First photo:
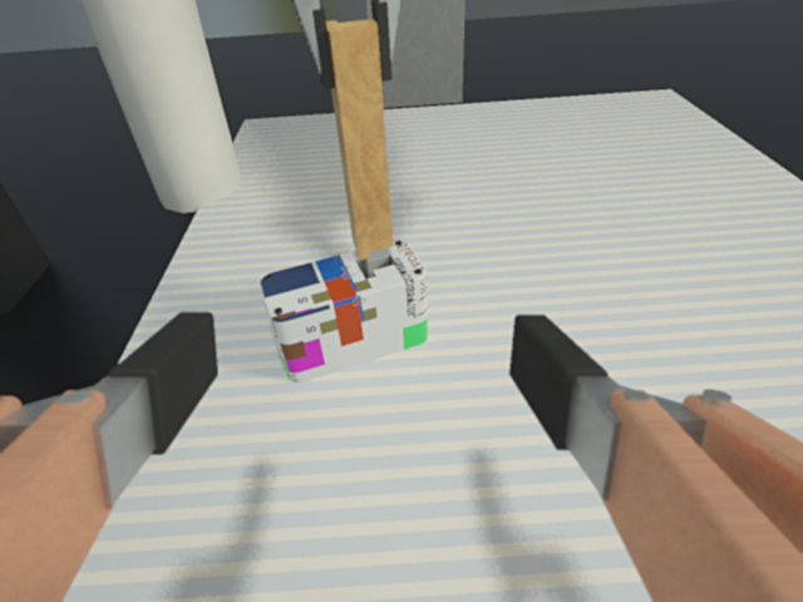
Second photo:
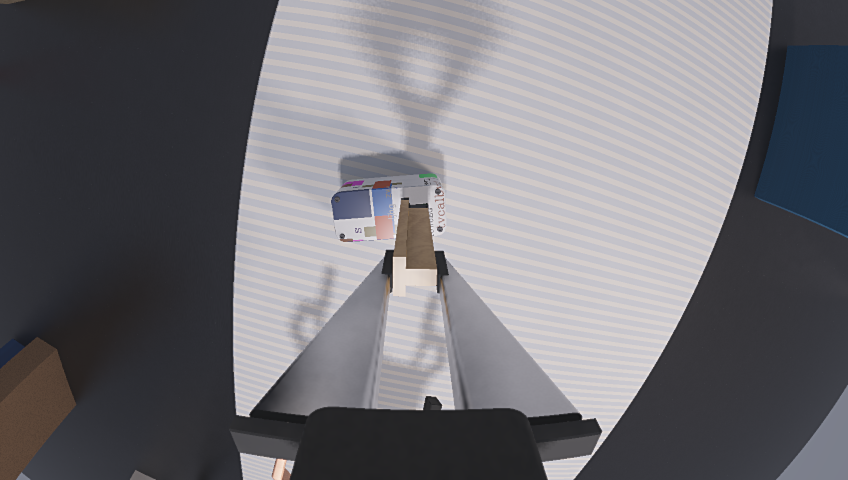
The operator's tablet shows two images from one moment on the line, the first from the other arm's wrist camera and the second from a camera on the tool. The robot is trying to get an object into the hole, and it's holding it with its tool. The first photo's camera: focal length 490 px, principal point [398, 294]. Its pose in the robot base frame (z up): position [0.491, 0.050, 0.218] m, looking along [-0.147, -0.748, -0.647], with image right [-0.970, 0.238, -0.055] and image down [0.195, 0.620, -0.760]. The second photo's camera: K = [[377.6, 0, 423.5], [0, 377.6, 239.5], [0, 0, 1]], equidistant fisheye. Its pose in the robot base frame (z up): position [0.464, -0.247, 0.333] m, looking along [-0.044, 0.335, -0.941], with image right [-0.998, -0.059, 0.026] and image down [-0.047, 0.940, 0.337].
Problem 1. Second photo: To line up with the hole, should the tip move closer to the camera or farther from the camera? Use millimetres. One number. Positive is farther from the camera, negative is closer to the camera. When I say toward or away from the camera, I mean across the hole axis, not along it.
1
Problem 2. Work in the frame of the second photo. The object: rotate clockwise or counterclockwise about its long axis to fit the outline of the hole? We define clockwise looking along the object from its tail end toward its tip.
Counterclockwise
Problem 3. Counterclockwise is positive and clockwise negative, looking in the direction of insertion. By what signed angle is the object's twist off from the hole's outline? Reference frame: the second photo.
-6°
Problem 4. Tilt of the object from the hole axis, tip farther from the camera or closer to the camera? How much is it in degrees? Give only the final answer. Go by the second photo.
0 deg
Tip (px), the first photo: [373, 246]
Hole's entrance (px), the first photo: [377, 264]
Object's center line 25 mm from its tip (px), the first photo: [369, 206]
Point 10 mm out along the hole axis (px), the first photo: [375, 249]
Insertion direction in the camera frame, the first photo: [0.05, 0.76, 0.65]
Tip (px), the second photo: [414, 213]
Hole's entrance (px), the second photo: [415, 210]
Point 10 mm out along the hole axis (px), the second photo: [415, 213]
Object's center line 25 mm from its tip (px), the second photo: [414, 223]
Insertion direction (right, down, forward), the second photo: [-0.03, -0.34, 0.94]
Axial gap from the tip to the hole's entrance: 12 mm
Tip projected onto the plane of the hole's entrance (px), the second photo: [414, 209]
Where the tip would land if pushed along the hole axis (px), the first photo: [375, 263]
